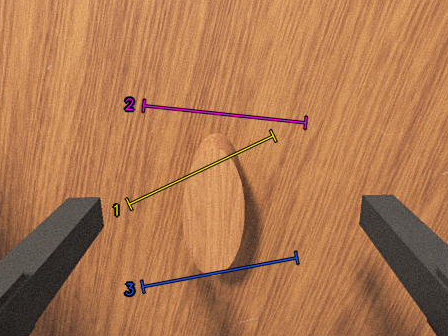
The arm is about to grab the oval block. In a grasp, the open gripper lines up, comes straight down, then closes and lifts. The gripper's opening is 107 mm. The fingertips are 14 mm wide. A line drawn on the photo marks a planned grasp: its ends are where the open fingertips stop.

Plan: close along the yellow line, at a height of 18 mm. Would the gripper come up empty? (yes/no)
no
